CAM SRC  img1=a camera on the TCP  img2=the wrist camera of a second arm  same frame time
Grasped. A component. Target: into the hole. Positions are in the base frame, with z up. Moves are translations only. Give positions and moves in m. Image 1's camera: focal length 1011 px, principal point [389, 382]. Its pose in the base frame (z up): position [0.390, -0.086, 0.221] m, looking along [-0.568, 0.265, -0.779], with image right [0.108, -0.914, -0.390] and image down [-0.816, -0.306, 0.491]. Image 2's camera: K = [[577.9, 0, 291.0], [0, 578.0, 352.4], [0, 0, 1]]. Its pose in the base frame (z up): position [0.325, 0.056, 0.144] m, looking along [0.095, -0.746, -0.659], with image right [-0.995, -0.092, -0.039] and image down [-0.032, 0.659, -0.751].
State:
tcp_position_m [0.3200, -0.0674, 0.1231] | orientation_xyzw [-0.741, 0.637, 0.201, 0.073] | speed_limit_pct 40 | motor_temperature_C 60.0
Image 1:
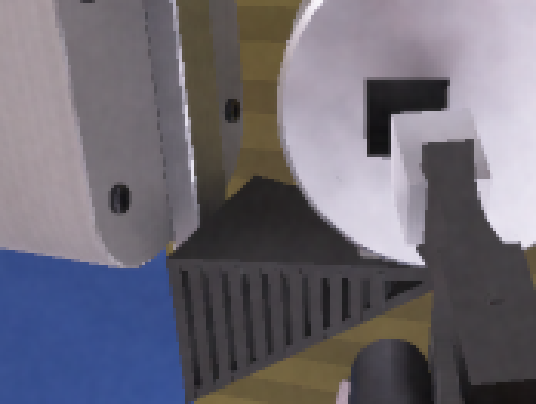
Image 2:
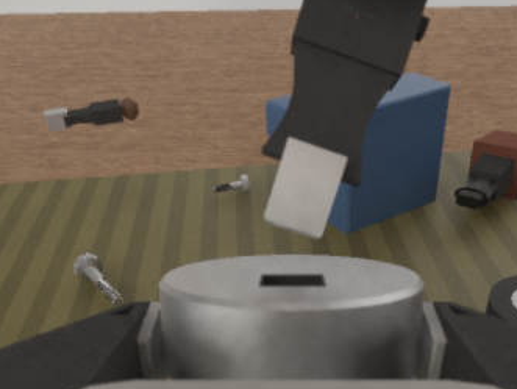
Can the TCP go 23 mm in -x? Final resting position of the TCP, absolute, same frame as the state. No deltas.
[0.2970, -0.0674, 0.1231]
